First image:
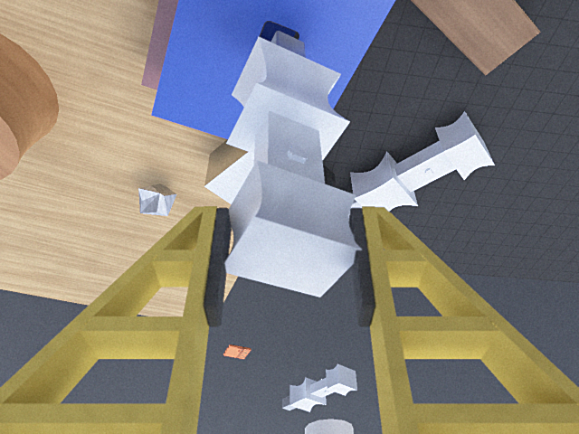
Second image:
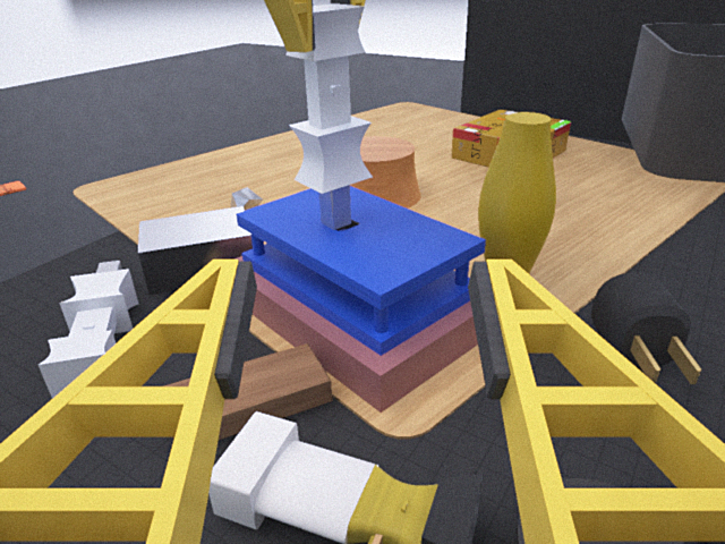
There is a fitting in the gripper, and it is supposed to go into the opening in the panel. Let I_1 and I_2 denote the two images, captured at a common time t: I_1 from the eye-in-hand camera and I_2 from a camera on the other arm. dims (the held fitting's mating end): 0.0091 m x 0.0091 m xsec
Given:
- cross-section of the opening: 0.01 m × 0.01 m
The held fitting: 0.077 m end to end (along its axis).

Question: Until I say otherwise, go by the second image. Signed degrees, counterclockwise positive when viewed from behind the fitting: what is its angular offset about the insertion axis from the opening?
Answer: -3.7
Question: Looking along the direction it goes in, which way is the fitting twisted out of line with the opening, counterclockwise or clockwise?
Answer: It's twisted 3.7° clockwise out of line.
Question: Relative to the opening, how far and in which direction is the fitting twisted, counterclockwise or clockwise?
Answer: It's twisted 3.7° clockwise.
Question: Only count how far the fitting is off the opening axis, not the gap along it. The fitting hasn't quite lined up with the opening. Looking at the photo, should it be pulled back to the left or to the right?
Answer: It should be pulled back to the right.
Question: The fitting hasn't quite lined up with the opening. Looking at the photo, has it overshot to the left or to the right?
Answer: It has overshot to the left.
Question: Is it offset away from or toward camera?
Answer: Toward
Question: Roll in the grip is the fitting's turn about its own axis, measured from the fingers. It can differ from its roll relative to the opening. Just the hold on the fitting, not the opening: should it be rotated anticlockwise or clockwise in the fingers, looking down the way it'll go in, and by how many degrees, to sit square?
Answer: Anticlockwise, 26.4°
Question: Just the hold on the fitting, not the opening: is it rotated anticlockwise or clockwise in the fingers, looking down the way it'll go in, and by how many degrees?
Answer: Clockwise, 26.4°
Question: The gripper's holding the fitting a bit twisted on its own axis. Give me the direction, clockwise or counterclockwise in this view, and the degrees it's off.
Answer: Clockwise, 26.4°
